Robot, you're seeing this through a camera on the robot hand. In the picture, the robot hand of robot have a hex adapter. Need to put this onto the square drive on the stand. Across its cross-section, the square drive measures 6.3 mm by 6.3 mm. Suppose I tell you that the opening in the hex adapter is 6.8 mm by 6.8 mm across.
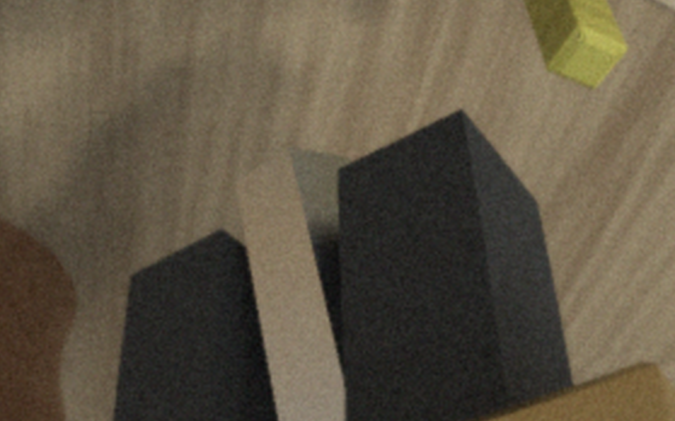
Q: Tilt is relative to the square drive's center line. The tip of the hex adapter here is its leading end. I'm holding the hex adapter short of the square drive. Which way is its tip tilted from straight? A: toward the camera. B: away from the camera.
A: A

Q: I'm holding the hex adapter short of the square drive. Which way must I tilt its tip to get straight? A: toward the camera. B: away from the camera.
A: B

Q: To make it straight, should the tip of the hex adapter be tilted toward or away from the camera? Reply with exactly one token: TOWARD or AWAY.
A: AWAY

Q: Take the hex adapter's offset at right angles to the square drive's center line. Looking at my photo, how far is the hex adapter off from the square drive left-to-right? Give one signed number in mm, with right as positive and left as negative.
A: -31.3 mm

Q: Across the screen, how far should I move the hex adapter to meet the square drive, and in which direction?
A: 31.3 mm to the right

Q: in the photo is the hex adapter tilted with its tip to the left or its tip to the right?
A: left

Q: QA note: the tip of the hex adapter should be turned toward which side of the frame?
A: Right

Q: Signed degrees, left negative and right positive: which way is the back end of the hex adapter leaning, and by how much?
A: +9°

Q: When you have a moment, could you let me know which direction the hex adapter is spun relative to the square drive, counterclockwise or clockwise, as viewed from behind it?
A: Clockwise

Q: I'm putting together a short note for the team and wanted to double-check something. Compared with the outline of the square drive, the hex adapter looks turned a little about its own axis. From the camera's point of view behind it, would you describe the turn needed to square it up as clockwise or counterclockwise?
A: Counterclockwise

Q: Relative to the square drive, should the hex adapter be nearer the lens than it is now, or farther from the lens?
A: Nearer

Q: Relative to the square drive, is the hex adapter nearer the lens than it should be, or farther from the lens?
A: Farther

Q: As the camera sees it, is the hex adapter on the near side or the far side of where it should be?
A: the far side
